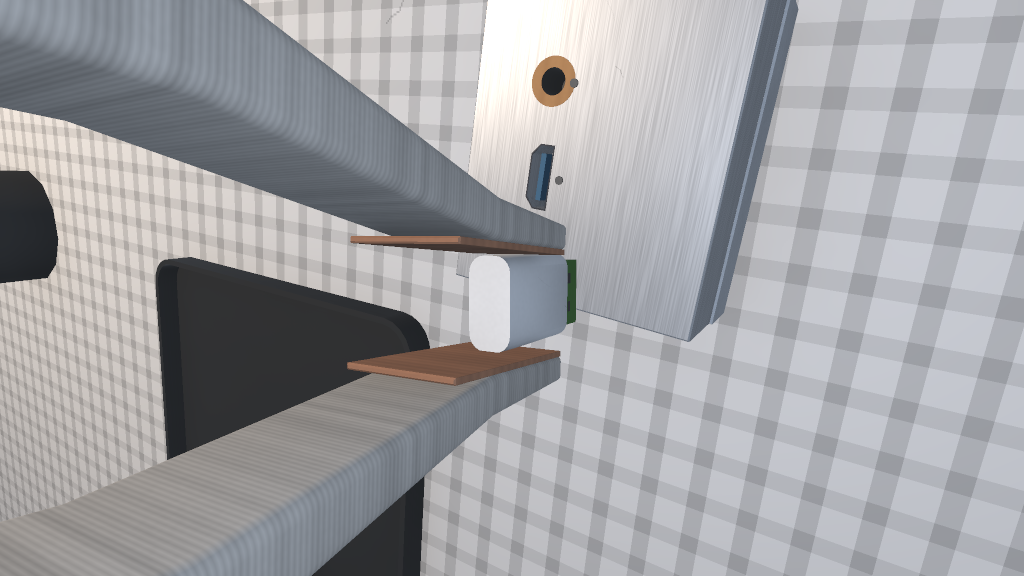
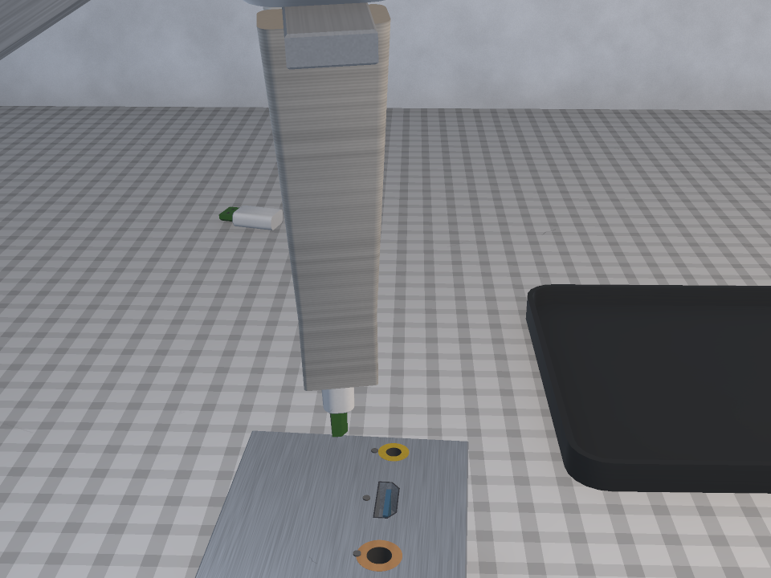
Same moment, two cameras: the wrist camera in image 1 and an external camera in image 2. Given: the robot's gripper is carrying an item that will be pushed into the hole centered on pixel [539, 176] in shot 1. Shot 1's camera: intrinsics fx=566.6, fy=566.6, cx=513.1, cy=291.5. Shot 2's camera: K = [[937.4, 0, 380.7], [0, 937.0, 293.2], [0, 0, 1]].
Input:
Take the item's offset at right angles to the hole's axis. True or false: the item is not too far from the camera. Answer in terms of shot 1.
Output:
True

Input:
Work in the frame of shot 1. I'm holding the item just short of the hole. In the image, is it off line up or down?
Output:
down

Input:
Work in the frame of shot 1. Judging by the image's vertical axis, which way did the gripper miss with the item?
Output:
Down

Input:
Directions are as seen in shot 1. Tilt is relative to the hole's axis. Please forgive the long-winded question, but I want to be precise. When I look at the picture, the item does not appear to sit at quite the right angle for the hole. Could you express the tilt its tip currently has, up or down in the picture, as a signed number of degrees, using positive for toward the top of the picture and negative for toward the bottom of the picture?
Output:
-5°

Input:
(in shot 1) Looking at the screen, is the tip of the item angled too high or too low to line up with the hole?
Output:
Too low

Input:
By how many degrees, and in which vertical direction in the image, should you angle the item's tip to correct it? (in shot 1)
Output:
5° up

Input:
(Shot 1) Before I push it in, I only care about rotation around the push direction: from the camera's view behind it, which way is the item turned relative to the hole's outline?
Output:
Counterclockwise

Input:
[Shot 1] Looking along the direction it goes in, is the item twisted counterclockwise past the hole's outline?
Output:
Yes.
